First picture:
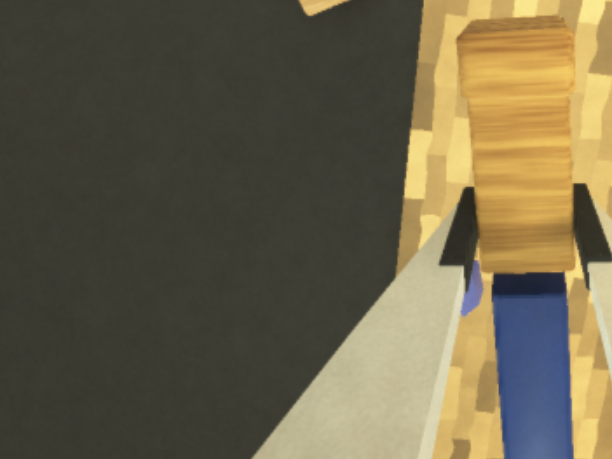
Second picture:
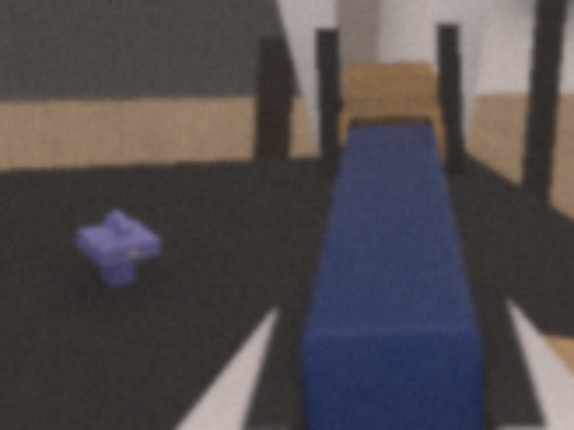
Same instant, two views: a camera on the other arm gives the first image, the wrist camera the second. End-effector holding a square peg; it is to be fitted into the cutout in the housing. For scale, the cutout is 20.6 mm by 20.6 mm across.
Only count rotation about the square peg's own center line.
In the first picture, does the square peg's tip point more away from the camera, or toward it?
Toward
